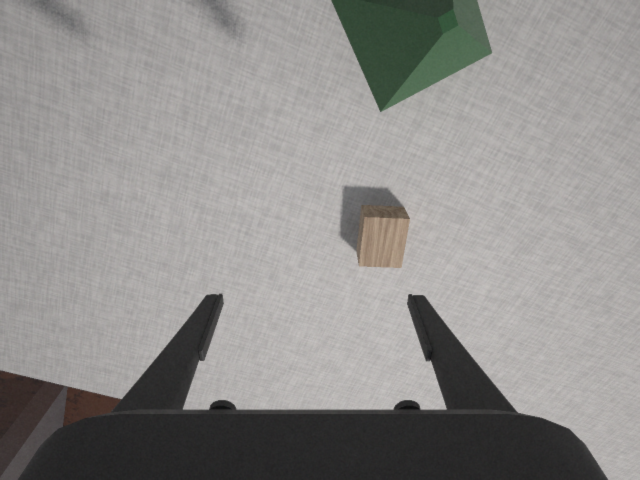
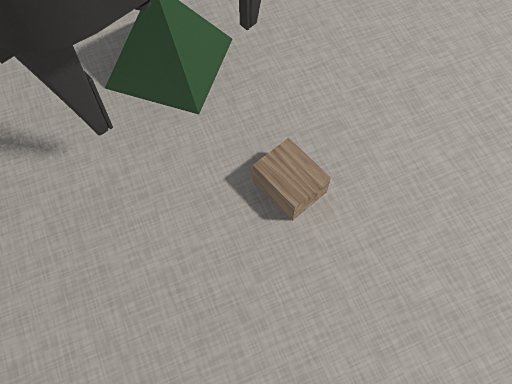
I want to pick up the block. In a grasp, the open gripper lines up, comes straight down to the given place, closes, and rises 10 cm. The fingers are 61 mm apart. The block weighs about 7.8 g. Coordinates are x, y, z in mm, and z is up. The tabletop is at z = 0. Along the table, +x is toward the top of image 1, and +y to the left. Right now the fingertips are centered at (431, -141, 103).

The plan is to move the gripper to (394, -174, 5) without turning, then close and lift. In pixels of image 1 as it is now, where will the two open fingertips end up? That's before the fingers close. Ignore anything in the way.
(320, 250) and (422, 250)

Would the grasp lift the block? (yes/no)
yes
